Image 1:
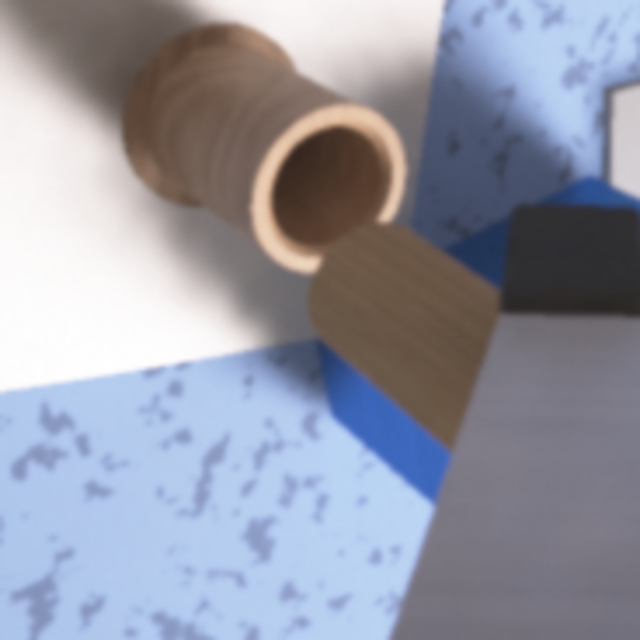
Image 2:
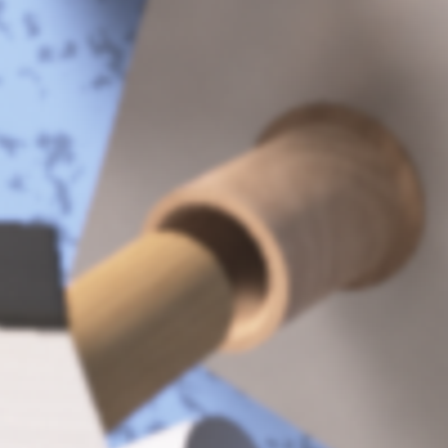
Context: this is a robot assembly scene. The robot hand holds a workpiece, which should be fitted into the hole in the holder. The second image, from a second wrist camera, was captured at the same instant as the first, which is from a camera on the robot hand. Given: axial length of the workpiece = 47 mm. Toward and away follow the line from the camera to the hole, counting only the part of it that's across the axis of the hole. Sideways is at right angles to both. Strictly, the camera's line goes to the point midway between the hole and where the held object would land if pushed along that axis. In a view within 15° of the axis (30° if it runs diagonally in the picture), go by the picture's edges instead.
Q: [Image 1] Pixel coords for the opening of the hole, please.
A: [331, 188]
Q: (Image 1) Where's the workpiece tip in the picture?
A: [360, 279]
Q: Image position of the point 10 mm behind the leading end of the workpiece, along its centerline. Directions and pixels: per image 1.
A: [418, 324]
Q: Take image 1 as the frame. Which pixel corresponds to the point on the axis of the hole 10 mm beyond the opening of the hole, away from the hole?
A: [387, 224]
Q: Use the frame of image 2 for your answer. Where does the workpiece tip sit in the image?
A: [184, 289]
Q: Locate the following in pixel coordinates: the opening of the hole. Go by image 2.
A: [211, 270]
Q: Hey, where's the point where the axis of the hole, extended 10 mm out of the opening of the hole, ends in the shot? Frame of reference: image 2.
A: [153, 304]
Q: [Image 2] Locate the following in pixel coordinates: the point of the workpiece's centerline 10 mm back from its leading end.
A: [126, 330]
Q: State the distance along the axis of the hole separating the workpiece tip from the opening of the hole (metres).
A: 0.012
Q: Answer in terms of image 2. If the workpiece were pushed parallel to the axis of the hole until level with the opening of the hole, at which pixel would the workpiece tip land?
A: [250, 250]
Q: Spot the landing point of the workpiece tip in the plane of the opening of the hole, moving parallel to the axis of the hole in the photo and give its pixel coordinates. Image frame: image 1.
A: [296, 234]
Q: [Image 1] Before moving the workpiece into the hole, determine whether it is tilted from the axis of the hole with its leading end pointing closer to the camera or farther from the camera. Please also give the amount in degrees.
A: 3 deg farther
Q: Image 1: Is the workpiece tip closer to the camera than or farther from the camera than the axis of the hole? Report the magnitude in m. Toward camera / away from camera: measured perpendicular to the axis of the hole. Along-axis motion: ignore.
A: 0.000 m
